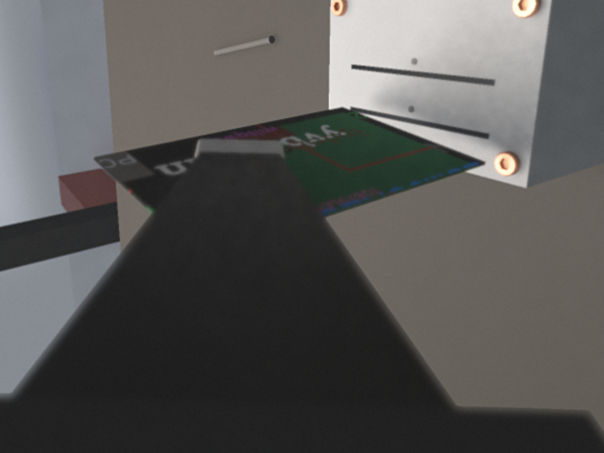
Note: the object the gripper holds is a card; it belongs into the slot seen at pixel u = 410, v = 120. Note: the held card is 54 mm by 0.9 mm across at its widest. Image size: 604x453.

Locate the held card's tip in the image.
(405, 132)
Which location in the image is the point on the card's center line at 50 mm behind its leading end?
(269, 166)
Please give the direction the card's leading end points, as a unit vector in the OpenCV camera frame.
[0.84, -0.22, 0.50]
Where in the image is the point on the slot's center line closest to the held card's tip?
(392, 124)
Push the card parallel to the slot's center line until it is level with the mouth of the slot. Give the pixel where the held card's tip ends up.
(424, 128)
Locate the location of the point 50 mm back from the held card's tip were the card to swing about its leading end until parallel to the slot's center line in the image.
(266, 161)
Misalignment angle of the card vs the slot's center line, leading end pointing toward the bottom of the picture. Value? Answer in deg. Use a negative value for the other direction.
-2
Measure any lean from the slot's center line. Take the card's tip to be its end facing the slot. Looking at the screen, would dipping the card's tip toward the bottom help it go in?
Yes
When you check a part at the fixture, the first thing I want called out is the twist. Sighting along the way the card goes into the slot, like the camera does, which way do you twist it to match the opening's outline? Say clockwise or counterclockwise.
counterclockwise
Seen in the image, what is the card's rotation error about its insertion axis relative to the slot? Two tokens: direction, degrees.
clockwise 8
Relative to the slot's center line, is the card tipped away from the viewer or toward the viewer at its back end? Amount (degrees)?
Toward, 1°
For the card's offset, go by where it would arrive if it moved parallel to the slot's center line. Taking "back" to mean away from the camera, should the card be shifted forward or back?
back
